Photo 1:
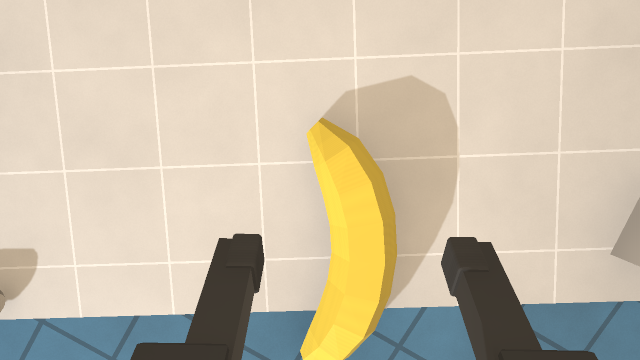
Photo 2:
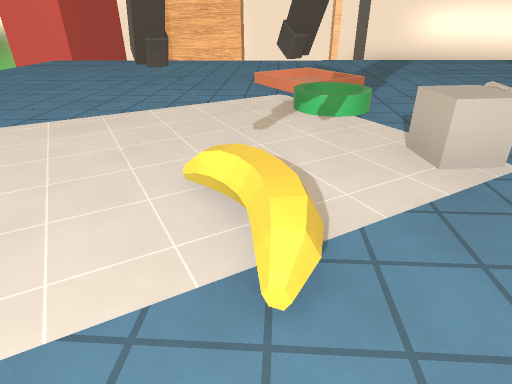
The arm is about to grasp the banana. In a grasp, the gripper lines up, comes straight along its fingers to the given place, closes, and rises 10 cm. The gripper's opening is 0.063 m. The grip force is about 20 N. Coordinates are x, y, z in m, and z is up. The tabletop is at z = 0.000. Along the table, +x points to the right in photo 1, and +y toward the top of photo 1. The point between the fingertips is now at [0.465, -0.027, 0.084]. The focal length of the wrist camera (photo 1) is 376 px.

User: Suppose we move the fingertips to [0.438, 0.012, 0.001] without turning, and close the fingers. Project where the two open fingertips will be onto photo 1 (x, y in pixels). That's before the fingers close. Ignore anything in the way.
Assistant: [238, 135] and [351, 137]

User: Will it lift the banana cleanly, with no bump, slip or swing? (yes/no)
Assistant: no
